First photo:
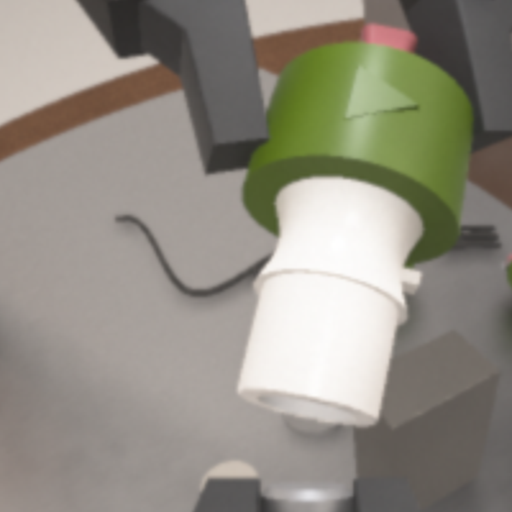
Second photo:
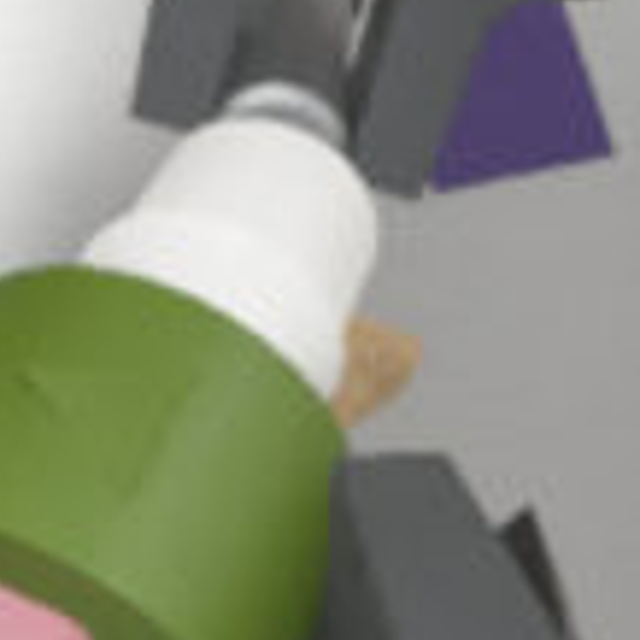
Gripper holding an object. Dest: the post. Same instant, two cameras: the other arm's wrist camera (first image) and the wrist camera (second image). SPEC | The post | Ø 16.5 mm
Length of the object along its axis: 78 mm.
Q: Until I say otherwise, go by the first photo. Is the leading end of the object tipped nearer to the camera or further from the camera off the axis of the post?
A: nearer

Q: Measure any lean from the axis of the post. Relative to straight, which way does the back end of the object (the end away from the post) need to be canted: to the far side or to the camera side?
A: Camera side

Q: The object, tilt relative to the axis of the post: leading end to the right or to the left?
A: left

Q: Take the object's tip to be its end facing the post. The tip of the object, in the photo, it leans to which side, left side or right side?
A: left
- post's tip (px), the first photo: [307, 485]
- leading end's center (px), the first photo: [306, 408]
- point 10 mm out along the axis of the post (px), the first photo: [307, 428]
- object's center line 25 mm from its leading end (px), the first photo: [335, 278]
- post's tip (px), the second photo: [276, 152]
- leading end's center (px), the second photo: [268, 215]
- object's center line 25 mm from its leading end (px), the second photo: [187, 360]
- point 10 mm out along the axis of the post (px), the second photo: [270, 196]
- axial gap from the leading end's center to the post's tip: 13.5 mm
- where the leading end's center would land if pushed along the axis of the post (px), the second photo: [276, 154]
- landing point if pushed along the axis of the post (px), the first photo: [306, 485]

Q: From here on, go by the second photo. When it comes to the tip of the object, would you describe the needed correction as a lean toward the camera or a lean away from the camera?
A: Away
